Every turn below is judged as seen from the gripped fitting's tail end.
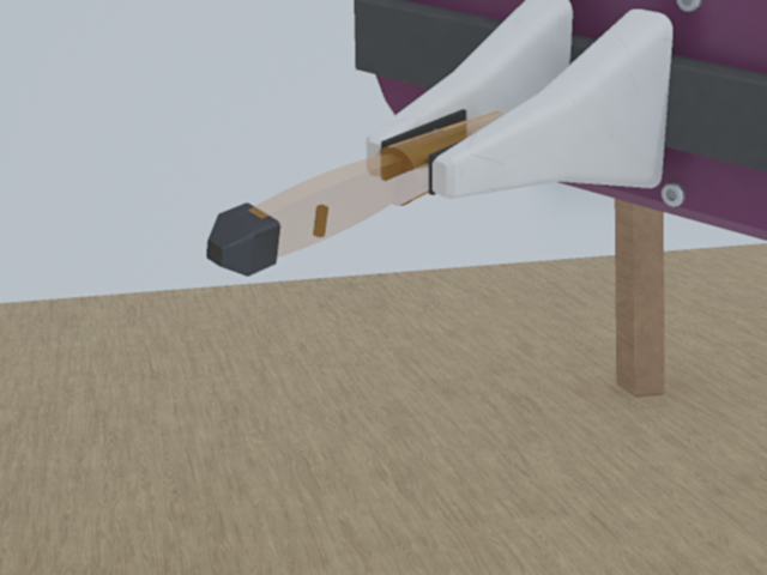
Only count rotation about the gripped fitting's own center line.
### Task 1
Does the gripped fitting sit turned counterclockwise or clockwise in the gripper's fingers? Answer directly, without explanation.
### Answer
counterclockwise
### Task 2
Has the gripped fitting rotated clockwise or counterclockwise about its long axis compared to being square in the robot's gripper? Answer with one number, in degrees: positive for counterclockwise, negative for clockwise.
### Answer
11
